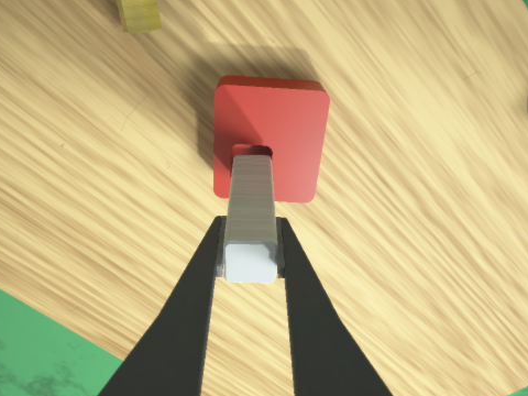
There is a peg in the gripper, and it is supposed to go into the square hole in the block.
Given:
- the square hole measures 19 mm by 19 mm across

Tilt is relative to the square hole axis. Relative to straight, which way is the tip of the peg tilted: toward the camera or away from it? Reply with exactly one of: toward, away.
toward

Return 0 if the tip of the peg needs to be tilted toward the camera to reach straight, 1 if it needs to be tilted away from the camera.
1

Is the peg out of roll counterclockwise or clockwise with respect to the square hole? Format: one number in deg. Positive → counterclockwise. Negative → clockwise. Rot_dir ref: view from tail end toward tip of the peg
2
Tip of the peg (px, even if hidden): [252, 171]
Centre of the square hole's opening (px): [250, 164]
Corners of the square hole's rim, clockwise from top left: [231, 143], [273, 146], [269, 184], [229, 182]
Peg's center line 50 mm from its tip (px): [250, 236]
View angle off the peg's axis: 26°
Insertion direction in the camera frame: [0.01, -0.53, 0.85]
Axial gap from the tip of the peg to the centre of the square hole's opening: 8 mm
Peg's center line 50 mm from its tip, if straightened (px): [250, 231]
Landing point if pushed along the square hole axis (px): [252, 164]
